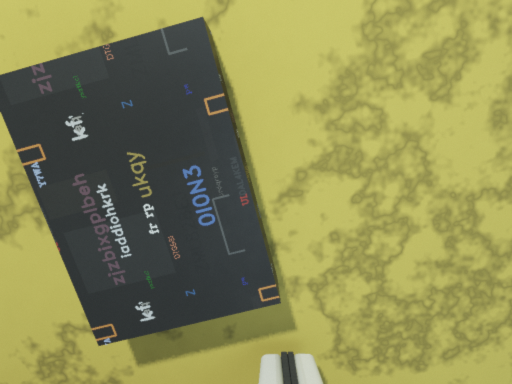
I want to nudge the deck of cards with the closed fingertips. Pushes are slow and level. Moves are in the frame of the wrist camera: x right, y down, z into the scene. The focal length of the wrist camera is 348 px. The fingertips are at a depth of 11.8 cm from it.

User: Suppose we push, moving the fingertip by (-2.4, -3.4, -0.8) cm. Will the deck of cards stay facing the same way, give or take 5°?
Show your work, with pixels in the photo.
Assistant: The push goes from (286, 366) to (212, 270).
In the photo, it goes mostly up.
The center of mass is at (153, 192).
The push's line passes through the center of mass.
Pushing up, through the center of mass, slides it with almost no turn.
Answer: Yes.
